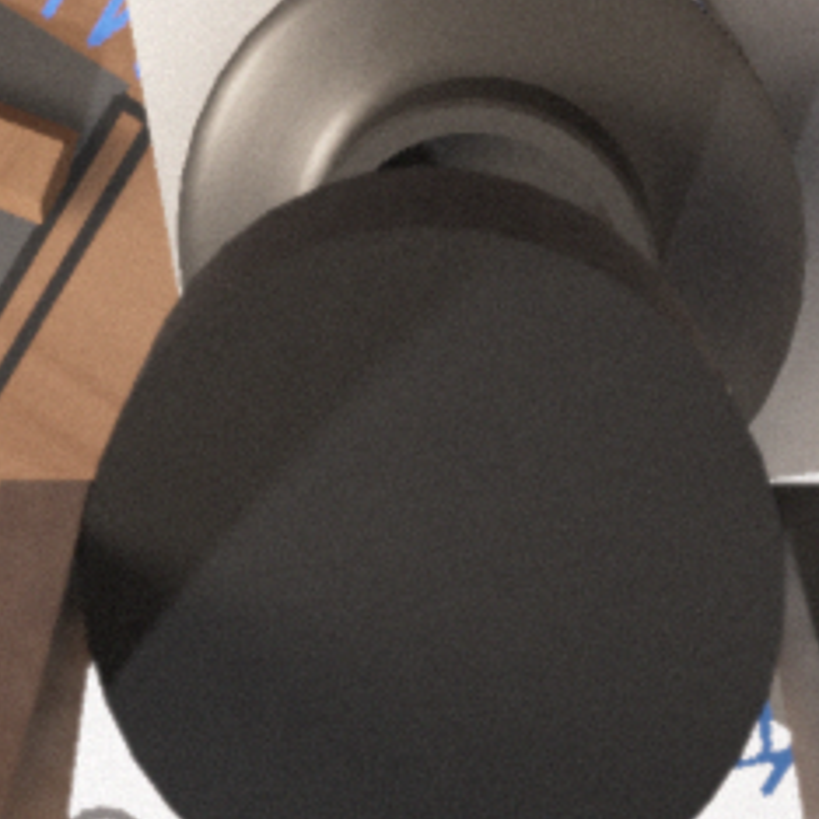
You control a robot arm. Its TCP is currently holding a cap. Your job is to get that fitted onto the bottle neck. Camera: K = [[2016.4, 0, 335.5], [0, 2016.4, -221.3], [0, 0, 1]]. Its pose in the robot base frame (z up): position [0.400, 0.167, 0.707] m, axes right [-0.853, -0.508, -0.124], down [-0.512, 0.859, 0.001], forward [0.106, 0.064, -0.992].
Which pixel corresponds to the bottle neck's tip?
(475, 282)
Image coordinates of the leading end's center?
(429, 470)
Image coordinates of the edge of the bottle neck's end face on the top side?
(475, 106)
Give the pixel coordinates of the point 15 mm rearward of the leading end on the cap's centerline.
(430, 556)
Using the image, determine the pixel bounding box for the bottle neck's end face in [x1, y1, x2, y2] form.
[301, 106, 653, 458]
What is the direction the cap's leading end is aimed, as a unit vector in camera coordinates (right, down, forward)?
[0.04, 0.00, 1.00]
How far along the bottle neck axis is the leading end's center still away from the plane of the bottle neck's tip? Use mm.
Can't tell exactly from nearly end-on: probably 52 to 72 mm. A look from the side would settle it.
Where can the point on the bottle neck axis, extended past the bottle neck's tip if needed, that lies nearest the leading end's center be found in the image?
(429, 488)
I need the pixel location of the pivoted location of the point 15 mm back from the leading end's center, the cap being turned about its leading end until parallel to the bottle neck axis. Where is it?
(409, 556)
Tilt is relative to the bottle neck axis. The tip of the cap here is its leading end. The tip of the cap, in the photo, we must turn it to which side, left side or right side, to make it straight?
right
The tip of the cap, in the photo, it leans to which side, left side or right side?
left
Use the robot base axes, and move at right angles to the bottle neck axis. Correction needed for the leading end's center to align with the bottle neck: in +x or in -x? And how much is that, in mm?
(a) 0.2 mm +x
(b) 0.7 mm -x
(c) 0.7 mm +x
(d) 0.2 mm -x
b
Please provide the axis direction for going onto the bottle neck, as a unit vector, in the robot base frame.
[0.00, 0.00, -1.00]
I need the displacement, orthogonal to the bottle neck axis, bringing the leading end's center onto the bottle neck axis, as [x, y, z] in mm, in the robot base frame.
[-0.7, 1.1, 0.0]
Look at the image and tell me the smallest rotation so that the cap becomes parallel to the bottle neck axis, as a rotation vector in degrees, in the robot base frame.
[-2, 4, 0]
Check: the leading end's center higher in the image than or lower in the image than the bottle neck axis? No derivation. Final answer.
Higher
